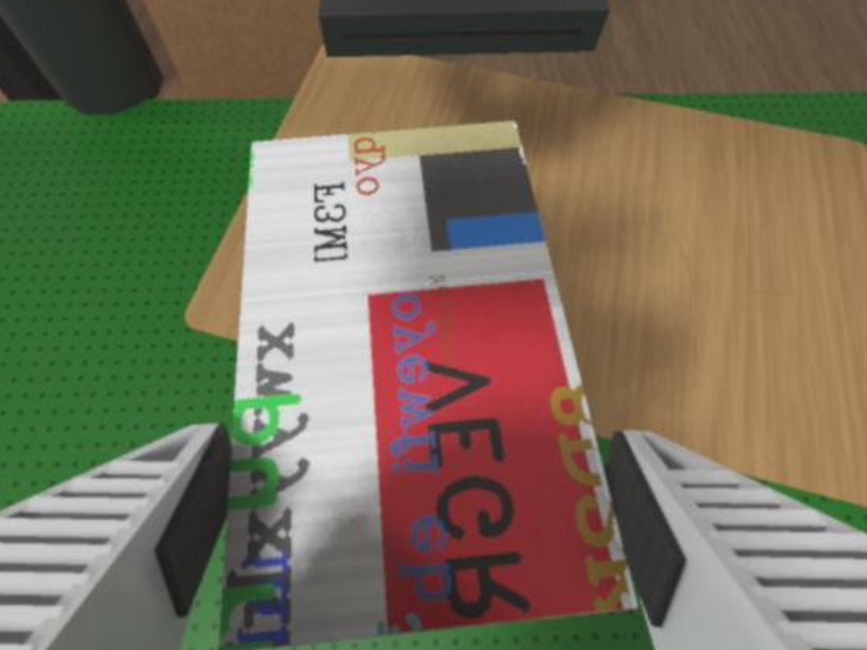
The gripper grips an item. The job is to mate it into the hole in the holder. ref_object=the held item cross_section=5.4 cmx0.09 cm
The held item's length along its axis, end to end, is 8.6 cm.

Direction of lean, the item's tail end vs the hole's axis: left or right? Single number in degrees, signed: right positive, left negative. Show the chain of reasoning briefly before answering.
Tip at (384, 132)
50 mm back along its center line: (405, 364)
If it were straight, that would be at (382, 371)
The difference has a component of 24.6 px right
At about 6.09 px/mm, that's 24.6 / 6.09 = 4.0 mm
Its tail end leans asin(4.0 / 50) = 5° that way, so its tip points left
=> 5

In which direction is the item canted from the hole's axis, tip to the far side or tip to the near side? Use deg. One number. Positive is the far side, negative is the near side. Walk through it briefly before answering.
Tip at (384, 132)
50 mm back along its center line: (405, 364)
If it were straight, that would be at (382, 371)
The difference has a component of 5.3 px to the near side
At about 1.63 px/mm, that's 5.3 / 1.63 = 3.3 mm
Its tail end leans asin(3.3 / 50) = 4° that way, so its tip points to the far side
=> 4

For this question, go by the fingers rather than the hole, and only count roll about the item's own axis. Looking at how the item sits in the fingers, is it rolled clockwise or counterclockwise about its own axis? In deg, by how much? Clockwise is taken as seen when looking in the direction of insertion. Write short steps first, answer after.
Across its tip, its midline runs from (259, 142) to (508, 122)
Square in the fingers, that would run from (259, 142) to (507, 122)
So it's rolled about 0°
=> 0°

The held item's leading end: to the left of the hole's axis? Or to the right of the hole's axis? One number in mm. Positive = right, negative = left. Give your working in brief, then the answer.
Tip at (384, 132), hole at (462, 34)
Gap along the axis ≈ 28.9 mm
Pushed straight in, it lands at (385, 31)
Its miss has a component of 76.7 px left
Scale that way ≈ 4.37 px/mm
Offset = 76.7 / 4.37 = 17.6 mm
=> -17.6

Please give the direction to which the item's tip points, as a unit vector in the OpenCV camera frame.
[-0.09, -0.88, 0.46]

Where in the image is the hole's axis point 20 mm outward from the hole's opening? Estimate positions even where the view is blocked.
(467, 101)

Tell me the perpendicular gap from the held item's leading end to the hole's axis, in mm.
17.7
